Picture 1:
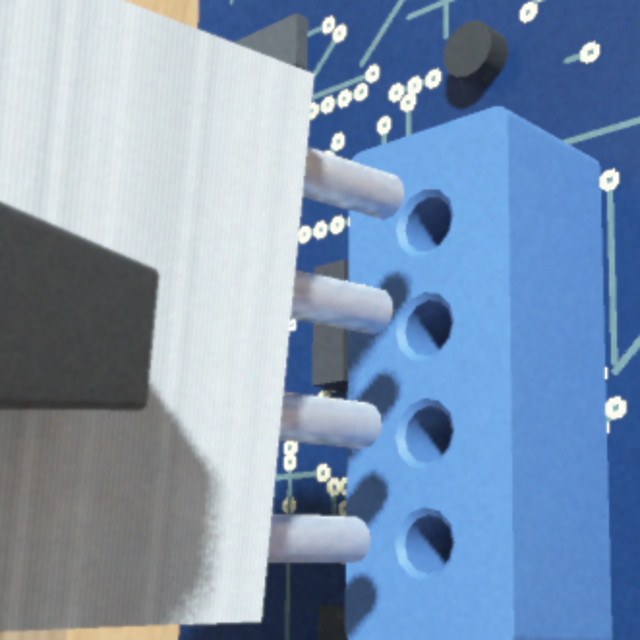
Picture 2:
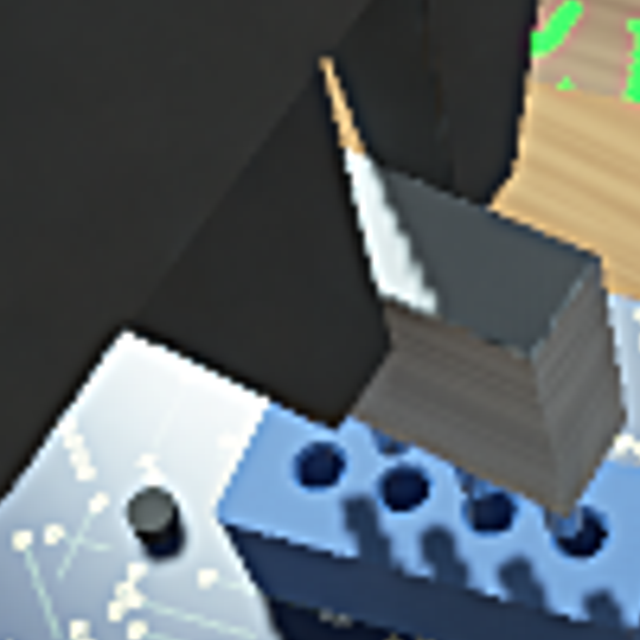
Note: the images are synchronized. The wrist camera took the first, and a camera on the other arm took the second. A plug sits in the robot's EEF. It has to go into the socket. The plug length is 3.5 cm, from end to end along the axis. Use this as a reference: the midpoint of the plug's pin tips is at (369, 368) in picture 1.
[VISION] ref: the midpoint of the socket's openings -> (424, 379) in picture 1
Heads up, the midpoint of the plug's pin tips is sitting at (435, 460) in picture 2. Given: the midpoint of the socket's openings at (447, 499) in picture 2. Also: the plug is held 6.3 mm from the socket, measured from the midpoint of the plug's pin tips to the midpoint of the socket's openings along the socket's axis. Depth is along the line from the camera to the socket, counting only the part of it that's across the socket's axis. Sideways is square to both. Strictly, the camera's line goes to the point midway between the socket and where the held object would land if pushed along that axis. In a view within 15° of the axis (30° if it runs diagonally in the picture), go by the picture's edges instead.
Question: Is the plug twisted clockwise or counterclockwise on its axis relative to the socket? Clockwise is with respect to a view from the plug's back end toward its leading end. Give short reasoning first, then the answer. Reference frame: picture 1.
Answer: Across its leading end, its midline runs from (351, 559) to (388, 177)
Matched to the socket, that would run from (375, 561) to (364, 182)
So it's rolled about 9° clockwise
Answer: clockwise
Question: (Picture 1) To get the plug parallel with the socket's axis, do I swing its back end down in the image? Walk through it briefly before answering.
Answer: Leading end at (369, 368)
10 mm back along its center line: (265, 351)
If it were straight, that would be at (271, 342)
The difference has a component of 10.4 px down in the image
At about 15.66 px/mm, that's 10.4 / 15.66 = 0.7 mm
Its back end leans asin(0.7 / 10) = 4° that way, so its leading end points up in the image
Answer: no
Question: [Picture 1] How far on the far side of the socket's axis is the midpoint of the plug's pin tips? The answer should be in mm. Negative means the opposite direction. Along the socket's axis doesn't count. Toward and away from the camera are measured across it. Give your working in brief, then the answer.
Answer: Picture 1: leading end at (369, 368), socket at (424, 379)
Picture 2: leading end at (435, 460), socket at (447, 499)
Let g be the gap along the axis, d the offset away from picture 1's camera, and s the offset downward in picture 1
s ≈ 0.2 mm
In picture 1 it looks 3.8 mm out along the axis: 0.62 g + 0.79 d = 3.8
In picture 2 it looks 3.3 mm out along the axis: 0.54 g - 0.43 d - 0.72 s = 3.3
Solving: g = 6.3 mm, d = -0.1 mm
Answer: -0.1
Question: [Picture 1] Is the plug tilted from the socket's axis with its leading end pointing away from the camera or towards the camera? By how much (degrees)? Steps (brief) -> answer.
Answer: If it were straight, the plug would be seen about 41° from end-on
It's seen about 42° from end-on
Its back end leans 42 - 41 = 1° away from the camera, so its leading end points towards the camera
Answer: towards, 1°
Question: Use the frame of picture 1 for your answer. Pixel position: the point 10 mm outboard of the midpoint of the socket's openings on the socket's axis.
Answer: (335, 355)
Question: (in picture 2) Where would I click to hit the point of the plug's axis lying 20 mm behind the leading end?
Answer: (392, 332)
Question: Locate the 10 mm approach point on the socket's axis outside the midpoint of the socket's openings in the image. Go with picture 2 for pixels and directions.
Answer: (423, 436)
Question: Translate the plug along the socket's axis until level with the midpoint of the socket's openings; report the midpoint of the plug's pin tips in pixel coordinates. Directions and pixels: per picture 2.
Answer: (449, 500)
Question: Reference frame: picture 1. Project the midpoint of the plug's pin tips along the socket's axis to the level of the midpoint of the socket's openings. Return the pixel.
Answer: (424, 383)
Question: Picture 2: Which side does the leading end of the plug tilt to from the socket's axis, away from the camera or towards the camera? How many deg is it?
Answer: away, 4°
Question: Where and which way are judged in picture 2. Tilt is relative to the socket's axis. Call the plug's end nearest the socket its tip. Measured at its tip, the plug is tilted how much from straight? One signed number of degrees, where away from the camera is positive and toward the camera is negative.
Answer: +4°
